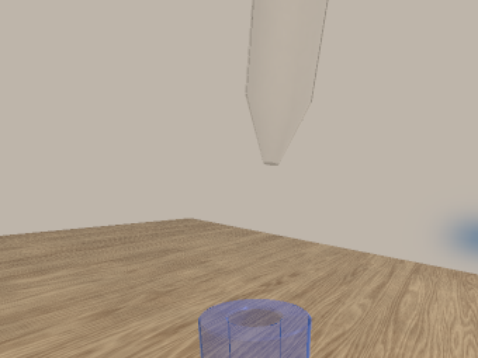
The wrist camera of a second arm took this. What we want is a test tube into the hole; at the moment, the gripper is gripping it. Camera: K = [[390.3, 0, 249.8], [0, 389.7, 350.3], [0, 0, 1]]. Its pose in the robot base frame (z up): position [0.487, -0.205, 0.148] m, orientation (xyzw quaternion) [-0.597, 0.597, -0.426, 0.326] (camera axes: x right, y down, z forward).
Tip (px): (270, 163)
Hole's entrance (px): (254, 315)
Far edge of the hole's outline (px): (254, 307)
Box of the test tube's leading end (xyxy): [263, 162, 278, 165]
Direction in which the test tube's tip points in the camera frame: [-0.10, 0.80, 0.59]
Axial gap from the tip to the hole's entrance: 25.3 mm
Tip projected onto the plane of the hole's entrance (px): (270, 321)

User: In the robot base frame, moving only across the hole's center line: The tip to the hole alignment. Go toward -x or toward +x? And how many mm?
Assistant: +x, 3.1 mm

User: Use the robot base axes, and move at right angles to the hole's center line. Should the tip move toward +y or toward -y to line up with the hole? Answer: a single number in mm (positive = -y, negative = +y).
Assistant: -2.5

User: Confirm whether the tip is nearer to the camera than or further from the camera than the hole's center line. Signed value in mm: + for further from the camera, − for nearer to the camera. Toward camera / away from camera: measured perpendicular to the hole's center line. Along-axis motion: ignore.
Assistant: -2.8

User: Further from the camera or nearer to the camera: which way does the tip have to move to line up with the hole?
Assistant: Further

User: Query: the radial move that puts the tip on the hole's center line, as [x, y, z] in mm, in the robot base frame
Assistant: [3.1, 2.5, -0.4]

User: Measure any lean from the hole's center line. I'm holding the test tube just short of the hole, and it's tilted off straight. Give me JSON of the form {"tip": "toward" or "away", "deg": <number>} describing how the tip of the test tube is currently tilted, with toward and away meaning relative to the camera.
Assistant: {"tip": "away", "deg": 11}

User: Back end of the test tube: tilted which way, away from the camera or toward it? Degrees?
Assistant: Toward the camera, 11°

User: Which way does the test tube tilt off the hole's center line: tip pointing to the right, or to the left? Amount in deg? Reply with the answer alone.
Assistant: Left, 7 deg

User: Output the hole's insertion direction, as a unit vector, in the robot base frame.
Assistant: [0.00, -0.14, -0.99]
